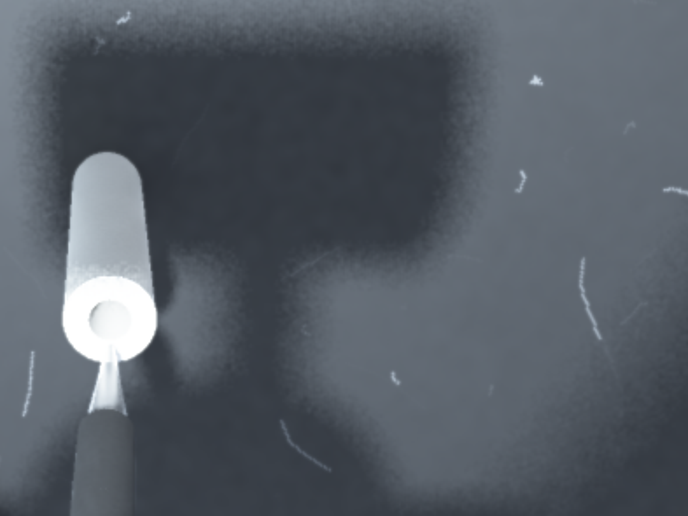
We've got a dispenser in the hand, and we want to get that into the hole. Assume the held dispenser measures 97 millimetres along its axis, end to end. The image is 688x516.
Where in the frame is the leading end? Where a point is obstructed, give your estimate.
(110, 347)

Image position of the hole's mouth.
(109, 320)

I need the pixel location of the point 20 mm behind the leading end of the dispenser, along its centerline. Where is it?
(107, 410)

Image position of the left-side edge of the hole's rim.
(87, 320)

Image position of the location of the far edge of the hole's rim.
(110, 340)

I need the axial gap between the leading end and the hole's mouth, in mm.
1.4

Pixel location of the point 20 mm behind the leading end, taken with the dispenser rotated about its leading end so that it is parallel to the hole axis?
(111, 413)

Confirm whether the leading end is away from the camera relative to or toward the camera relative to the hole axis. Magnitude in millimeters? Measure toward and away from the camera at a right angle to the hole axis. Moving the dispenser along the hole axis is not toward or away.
3.8 mm away

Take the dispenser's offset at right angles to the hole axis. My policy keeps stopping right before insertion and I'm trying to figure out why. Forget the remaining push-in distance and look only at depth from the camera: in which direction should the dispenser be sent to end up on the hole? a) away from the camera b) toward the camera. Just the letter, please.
b

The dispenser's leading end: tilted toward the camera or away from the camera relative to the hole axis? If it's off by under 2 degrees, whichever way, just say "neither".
neither

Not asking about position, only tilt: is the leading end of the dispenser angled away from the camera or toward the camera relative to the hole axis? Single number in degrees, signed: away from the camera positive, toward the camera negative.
1

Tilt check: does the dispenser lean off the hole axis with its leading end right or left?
Right

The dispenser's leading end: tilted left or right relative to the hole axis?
Right
